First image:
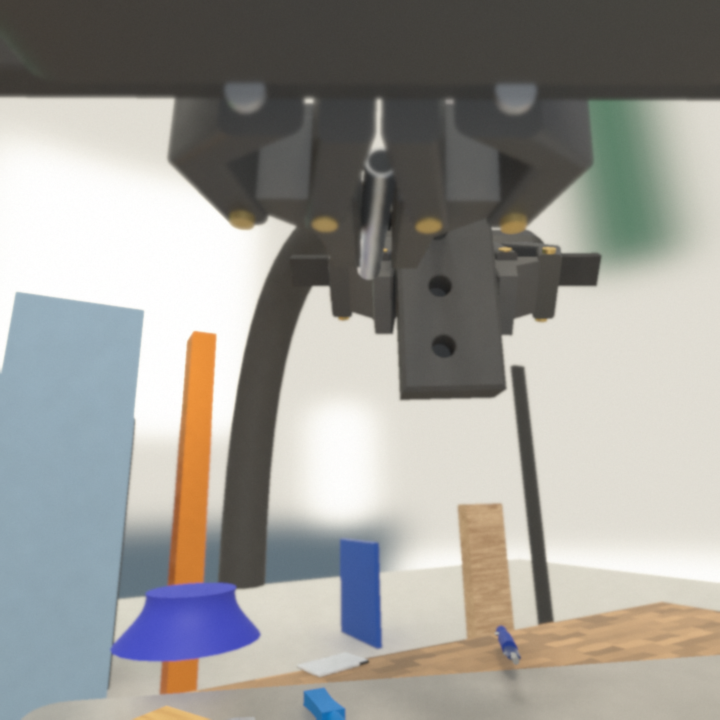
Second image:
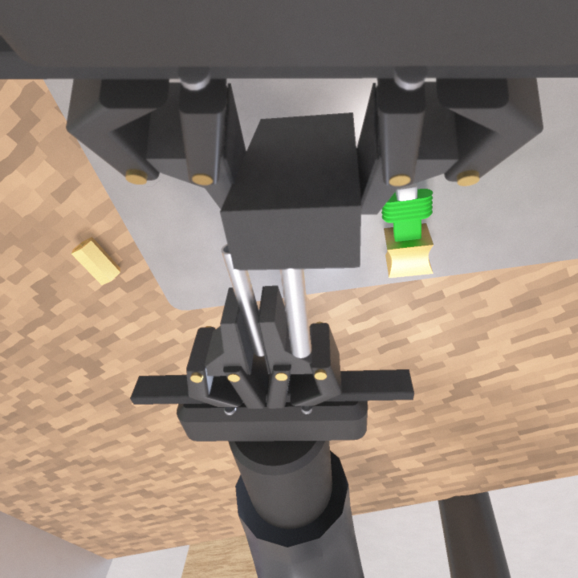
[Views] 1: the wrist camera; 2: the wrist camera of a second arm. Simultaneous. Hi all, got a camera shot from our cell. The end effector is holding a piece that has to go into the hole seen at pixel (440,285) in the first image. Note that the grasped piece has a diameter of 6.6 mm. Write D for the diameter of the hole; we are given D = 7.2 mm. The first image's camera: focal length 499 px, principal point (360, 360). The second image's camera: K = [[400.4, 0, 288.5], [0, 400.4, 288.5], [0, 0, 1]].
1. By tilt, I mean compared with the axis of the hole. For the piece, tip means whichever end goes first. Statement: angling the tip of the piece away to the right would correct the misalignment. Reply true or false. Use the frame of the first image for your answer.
true
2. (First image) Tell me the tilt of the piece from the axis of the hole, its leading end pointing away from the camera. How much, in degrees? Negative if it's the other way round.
0
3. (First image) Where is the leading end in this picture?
(369, 269)
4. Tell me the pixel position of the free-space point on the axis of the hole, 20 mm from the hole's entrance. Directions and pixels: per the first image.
(450, 257)
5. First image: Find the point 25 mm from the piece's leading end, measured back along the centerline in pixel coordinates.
(373, 227)
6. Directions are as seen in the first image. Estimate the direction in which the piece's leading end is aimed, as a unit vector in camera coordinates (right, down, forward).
[-0.03, 0.22, 0.98]
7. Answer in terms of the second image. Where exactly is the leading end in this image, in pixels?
(230, 248)
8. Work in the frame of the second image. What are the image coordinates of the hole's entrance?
(295, 212)
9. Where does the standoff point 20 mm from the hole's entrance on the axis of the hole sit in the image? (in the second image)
(300, 265)
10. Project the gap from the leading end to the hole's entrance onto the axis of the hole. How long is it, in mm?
11.5 mm
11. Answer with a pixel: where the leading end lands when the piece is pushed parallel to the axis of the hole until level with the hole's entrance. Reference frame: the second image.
(223, 217)
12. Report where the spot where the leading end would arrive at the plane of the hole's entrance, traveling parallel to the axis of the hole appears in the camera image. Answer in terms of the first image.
(369, 284)
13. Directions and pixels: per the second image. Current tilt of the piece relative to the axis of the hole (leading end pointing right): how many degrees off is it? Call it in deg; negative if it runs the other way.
-3
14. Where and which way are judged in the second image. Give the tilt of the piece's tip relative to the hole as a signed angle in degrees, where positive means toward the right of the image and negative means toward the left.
-3°
